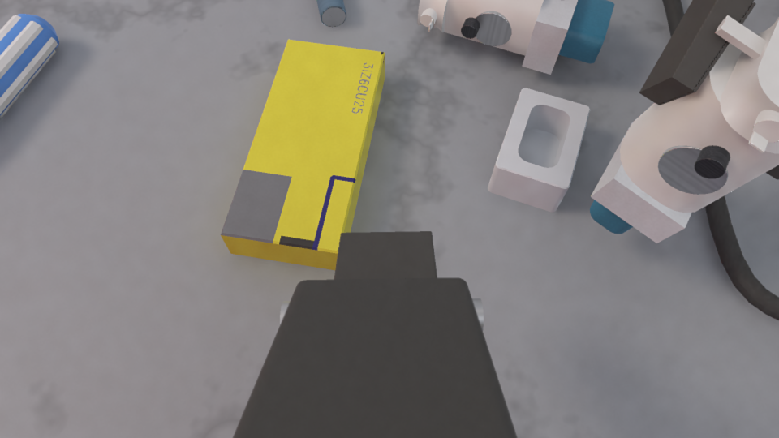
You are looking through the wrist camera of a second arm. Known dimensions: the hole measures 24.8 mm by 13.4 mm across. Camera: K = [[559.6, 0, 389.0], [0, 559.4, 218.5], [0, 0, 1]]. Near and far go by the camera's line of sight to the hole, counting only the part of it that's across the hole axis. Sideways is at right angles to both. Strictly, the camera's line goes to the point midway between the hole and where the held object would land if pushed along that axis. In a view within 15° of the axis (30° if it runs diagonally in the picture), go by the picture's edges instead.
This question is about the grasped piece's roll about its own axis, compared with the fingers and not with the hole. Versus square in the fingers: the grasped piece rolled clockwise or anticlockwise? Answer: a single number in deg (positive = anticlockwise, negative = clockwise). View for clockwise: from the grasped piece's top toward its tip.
-3
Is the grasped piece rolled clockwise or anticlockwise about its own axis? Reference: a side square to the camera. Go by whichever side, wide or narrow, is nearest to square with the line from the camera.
Anticlockwise
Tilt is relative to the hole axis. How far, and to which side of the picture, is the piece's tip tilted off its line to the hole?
12° to the left
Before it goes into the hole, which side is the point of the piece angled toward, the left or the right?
It's angled toward the left.
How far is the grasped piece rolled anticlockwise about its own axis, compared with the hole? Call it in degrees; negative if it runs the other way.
-13
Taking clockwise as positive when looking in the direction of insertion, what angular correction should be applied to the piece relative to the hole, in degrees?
-13°
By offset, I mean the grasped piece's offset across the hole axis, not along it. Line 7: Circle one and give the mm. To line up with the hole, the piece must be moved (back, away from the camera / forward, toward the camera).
Back, away from the camera, 12 mm
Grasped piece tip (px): [616, 199]
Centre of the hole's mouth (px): [544, 135]
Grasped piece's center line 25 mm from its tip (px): [671, 160]
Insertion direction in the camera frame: [-0.01, 0.47, 0.88]
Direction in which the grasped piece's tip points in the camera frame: [-0.22, 0.39, 0.90]
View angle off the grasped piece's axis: 43 degrees
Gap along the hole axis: 2 mm
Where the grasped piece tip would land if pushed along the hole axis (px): [614, 202]
